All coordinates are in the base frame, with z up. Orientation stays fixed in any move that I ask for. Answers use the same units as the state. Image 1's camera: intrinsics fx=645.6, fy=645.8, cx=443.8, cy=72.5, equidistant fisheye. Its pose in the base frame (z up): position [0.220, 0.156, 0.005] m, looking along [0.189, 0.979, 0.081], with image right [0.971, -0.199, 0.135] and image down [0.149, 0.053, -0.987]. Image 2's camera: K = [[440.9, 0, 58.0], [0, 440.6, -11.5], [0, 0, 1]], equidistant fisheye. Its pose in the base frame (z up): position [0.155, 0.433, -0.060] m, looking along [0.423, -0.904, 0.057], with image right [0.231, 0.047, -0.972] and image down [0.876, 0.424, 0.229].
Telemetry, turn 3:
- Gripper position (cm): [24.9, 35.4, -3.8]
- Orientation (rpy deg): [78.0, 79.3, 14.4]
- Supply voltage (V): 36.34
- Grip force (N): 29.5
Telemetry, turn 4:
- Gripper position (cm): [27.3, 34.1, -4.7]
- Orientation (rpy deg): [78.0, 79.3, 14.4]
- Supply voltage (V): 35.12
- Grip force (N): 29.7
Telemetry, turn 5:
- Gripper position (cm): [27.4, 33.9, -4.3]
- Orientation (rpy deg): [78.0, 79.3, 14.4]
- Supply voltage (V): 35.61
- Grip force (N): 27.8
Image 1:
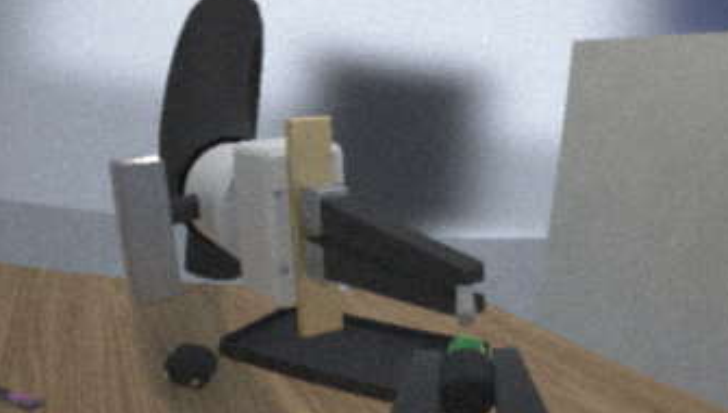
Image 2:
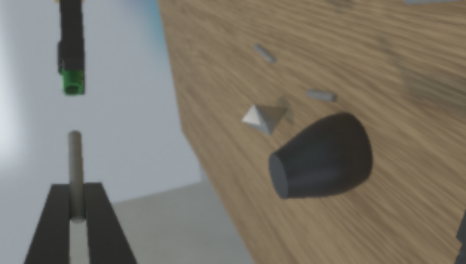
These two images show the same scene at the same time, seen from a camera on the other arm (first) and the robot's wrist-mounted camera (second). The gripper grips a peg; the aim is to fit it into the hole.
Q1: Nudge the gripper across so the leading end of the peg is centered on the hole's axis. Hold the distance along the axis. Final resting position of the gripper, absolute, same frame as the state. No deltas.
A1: [27.4, 33.9, -4.3]
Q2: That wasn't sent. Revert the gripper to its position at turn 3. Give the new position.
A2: [24.9, 35.4, -3.8]
